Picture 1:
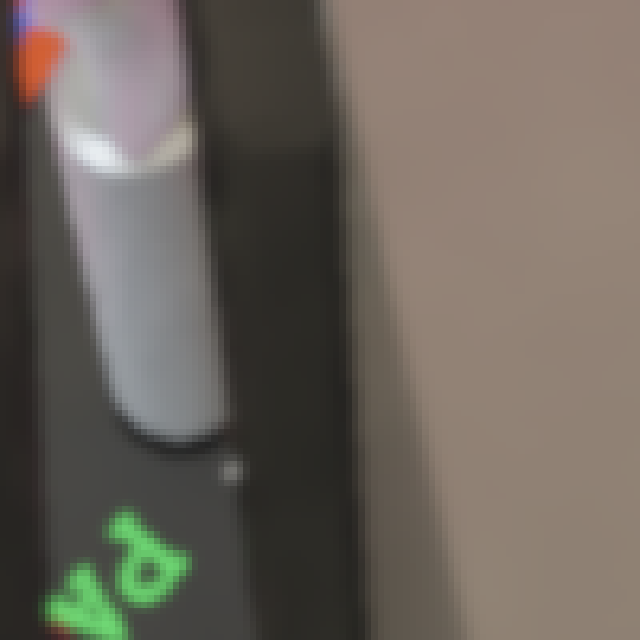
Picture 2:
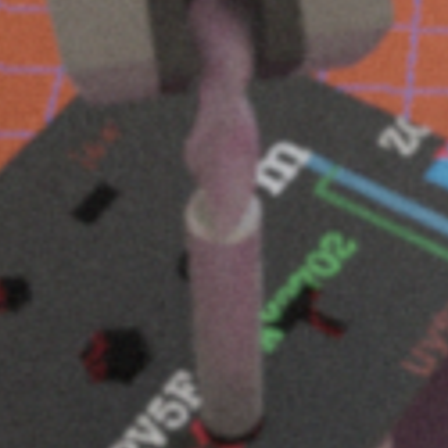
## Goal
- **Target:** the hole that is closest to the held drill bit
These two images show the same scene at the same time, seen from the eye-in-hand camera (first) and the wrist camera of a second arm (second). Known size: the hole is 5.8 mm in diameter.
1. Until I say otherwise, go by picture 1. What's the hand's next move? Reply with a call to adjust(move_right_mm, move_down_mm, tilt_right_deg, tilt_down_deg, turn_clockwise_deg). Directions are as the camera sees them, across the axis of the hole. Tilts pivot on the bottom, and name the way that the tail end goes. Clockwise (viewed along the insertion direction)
adjust(0.1, 0.0, 2, 4, 0)
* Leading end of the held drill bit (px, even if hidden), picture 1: (180, 372)
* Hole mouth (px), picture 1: (183, 381)
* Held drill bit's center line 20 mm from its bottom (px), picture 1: (151, 200)
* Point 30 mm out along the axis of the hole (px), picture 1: (169, 174)
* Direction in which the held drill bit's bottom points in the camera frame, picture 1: [0.04, 0.48, 0.88]
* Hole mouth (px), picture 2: (231, 419)
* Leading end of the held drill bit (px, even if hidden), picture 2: (231, 411)
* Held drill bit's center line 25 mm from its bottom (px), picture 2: (225, 254)
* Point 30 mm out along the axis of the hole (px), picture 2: (208, 206)
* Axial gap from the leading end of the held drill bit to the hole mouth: 1.4 mm
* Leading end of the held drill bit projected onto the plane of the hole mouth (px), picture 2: (232, 419)
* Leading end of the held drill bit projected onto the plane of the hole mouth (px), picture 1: (181, 381)
